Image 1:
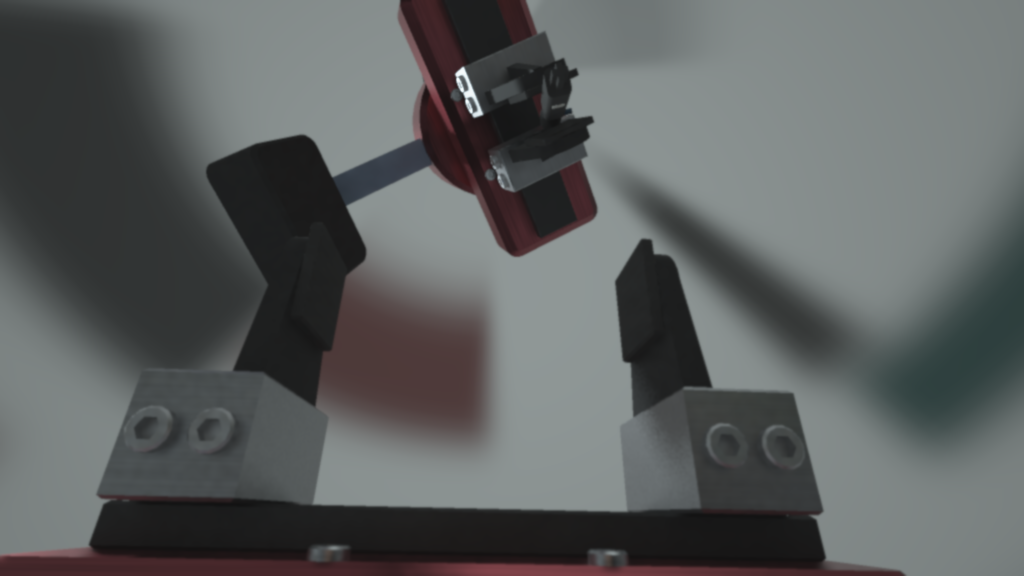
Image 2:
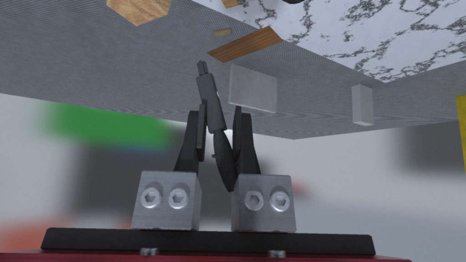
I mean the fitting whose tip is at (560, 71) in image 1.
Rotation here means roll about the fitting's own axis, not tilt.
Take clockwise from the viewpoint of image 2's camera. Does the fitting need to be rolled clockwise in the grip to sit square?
yes
